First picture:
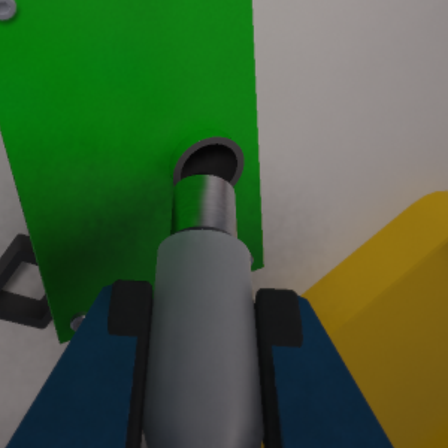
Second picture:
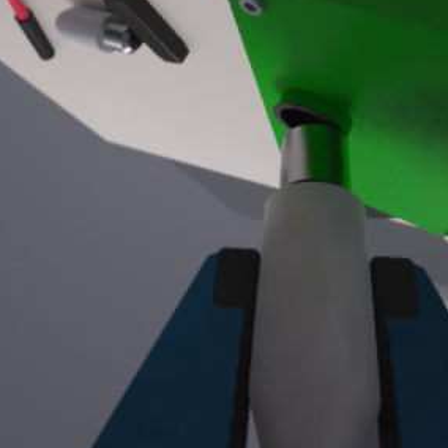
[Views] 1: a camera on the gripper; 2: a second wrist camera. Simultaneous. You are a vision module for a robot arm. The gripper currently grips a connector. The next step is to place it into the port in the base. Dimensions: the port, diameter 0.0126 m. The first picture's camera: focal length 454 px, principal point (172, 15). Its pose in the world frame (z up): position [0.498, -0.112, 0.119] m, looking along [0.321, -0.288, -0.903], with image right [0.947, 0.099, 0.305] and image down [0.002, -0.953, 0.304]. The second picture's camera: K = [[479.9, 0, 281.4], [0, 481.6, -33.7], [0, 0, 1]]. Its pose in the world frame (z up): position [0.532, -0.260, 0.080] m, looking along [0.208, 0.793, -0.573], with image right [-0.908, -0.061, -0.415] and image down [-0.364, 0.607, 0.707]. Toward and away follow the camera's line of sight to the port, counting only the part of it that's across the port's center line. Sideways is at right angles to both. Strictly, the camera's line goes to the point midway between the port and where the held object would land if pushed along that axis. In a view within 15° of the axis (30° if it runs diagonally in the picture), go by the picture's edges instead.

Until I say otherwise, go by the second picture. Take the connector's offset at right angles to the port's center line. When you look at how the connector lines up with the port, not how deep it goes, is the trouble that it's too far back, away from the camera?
No
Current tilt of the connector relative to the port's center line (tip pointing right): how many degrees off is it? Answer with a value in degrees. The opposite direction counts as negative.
-18
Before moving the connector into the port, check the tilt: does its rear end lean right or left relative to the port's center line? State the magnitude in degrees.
18 deg right
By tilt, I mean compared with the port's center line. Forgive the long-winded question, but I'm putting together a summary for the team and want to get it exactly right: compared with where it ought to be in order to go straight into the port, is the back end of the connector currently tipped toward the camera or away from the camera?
Toward
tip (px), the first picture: (203, 185)
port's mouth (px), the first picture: (209, 170)
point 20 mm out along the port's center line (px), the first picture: (255, 244)
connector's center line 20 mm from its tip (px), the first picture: (203, 291)
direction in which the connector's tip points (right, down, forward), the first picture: [0.06, -0.56, 0.82]
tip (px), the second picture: (315, 136)
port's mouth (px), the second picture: (309, 126)
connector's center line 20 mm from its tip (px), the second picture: (314, 249)
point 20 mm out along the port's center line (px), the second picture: (264, 232)
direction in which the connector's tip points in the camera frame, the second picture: [0.06, -0.56, 0.82]
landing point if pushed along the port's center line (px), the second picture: (319, 126)
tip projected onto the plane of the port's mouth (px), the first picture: (200, 179)
